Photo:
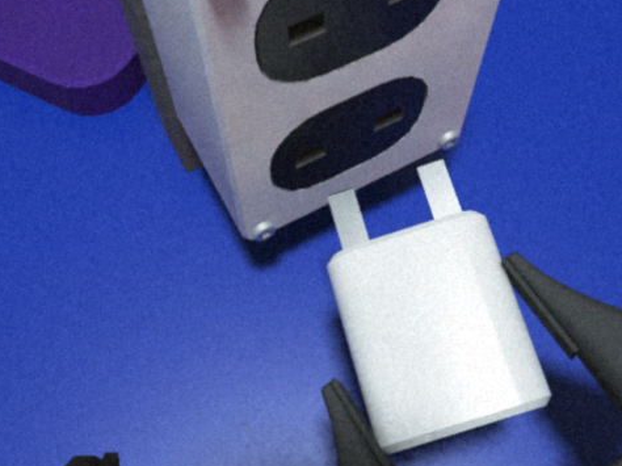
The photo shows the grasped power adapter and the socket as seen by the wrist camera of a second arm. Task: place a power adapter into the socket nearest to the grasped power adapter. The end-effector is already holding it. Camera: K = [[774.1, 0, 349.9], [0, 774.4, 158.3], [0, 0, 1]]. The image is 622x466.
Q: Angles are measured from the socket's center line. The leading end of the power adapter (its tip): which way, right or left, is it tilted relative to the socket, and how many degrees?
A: Right, 15°

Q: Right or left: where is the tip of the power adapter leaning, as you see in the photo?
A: right

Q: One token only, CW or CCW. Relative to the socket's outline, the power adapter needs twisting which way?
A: CW

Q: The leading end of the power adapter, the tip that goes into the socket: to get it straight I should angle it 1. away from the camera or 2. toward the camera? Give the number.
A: 1

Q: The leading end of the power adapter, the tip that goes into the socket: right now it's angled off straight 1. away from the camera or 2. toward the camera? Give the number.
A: 2

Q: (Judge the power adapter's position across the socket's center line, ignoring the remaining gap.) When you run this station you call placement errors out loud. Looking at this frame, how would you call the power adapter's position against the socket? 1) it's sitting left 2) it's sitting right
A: 2
